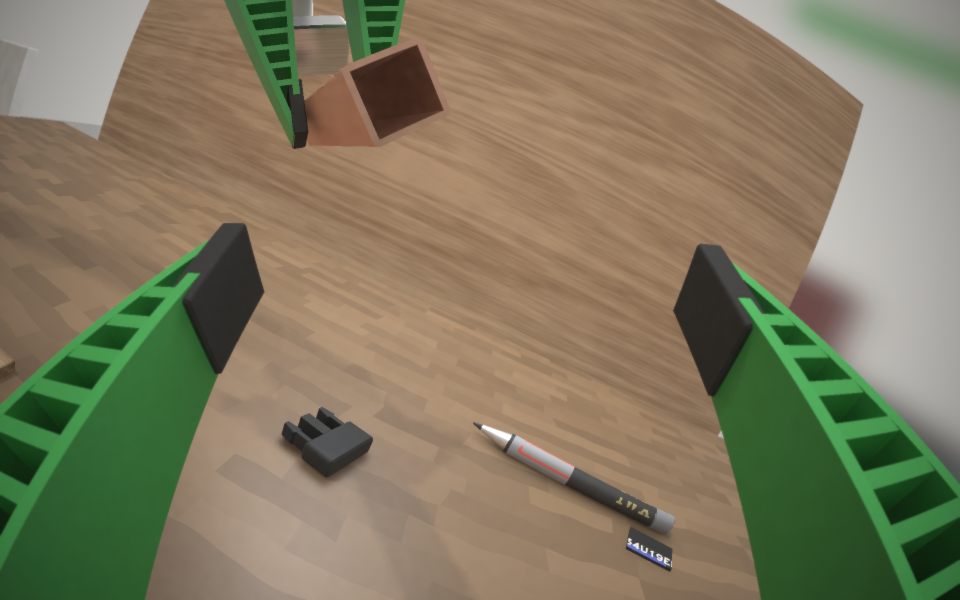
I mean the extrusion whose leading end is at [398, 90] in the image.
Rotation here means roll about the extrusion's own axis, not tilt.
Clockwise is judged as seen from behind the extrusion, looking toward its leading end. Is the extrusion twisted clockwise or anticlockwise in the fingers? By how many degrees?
Clockwise, 19°
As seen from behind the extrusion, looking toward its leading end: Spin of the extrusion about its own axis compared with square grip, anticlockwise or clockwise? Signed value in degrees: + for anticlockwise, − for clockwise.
-19
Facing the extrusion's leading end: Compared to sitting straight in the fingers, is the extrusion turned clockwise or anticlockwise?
Anticlockwise
